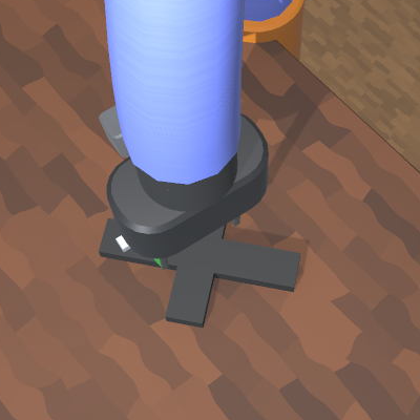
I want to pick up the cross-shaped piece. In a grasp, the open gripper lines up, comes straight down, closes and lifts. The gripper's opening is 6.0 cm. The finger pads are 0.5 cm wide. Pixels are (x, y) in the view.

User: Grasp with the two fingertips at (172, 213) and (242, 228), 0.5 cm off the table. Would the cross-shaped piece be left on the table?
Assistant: No
